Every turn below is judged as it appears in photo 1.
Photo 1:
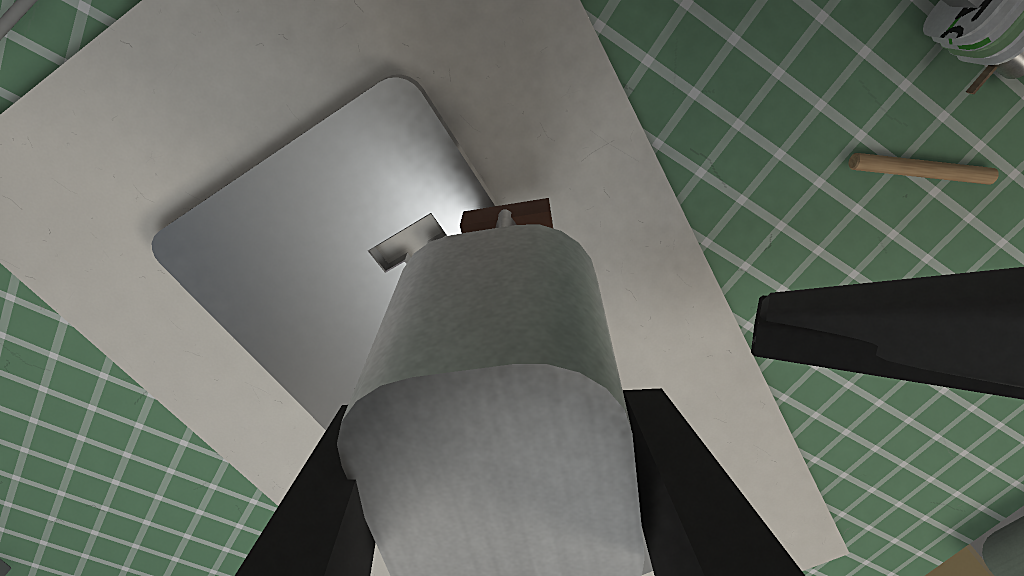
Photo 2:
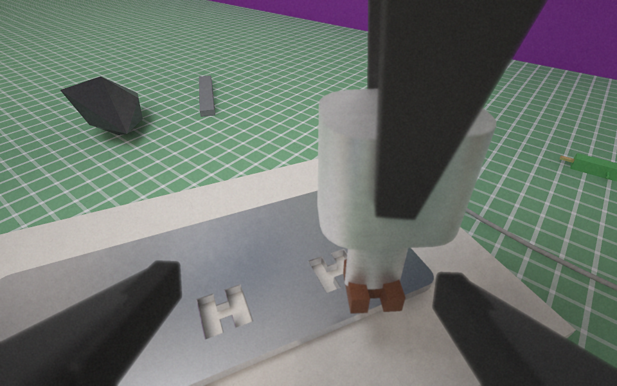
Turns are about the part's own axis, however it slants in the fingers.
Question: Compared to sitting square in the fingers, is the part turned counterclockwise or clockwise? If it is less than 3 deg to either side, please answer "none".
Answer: Counterclockwise
